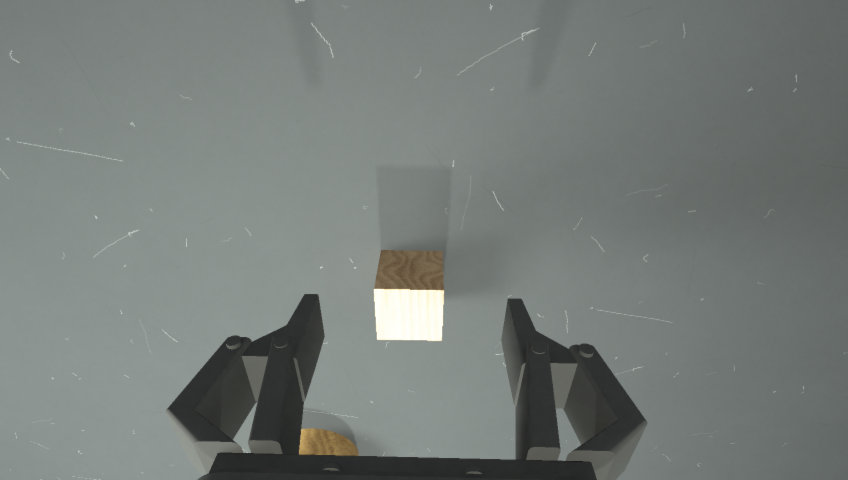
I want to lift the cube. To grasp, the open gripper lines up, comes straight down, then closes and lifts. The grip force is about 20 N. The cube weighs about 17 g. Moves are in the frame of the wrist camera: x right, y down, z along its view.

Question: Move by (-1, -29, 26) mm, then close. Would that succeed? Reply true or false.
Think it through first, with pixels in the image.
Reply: Open fingertips: (332, 239) and (490, 243)
Their height above the table: 17 mm
Way in: clear.
Between the pads: nothing. They close 5 mm to the side of it.
Answer: false

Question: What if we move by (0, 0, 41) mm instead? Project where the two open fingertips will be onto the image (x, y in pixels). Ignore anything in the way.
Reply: (342, 300) and (488, 304)

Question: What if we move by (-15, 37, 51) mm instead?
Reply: (315, 371) and (454, 374)

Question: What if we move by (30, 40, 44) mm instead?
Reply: (405, 381) and (549, 384)

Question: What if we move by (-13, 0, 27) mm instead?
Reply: (306, 305) and (462, 308)
